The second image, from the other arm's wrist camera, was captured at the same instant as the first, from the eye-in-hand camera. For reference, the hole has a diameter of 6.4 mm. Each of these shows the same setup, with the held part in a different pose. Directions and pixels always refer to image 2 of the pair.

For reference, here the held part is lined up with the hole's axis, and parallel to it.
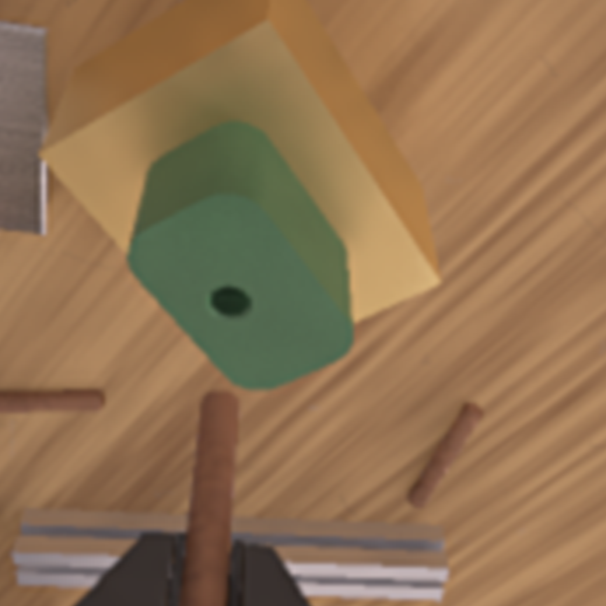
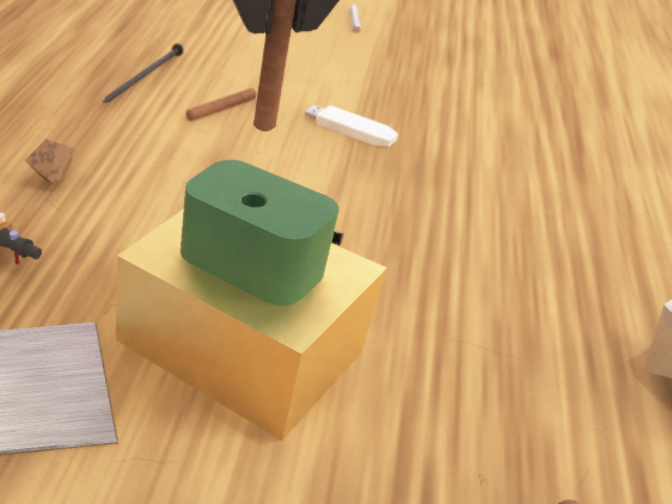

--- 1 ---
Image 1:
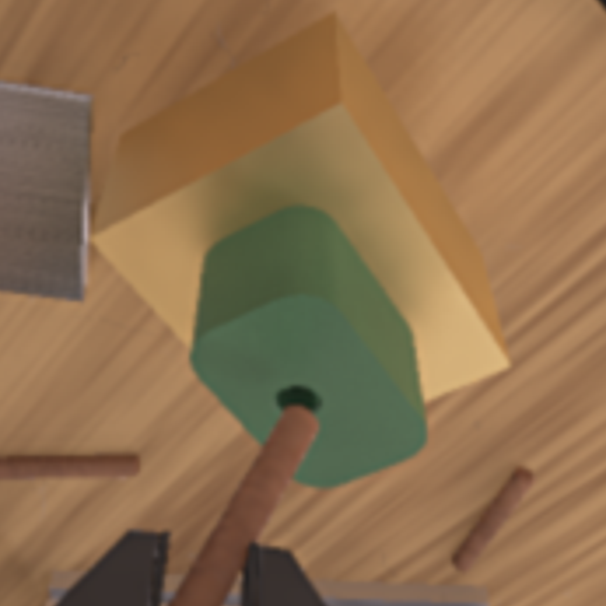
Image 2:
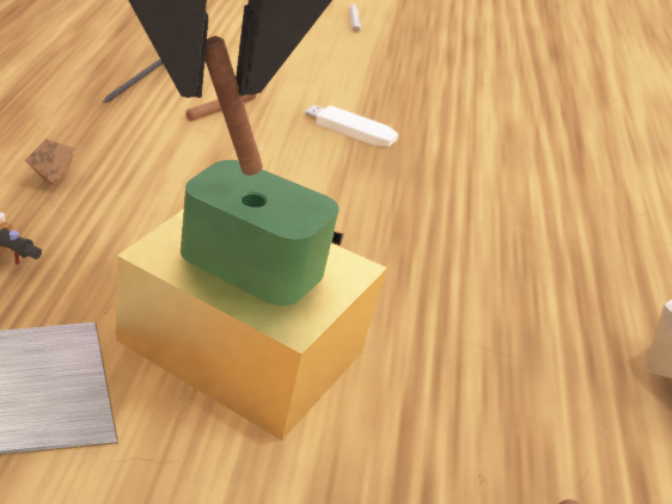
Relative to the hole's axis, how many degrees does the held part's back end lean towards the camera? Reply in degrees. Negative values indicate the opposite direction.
+8

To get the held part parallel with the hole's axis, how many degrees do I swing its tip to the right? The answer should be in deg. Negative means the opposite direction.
-20

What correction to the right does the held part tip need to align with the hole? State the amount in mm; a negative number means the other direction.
+1.2
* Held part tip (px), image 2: (253, 170)
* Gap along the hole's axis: 6.6 mm
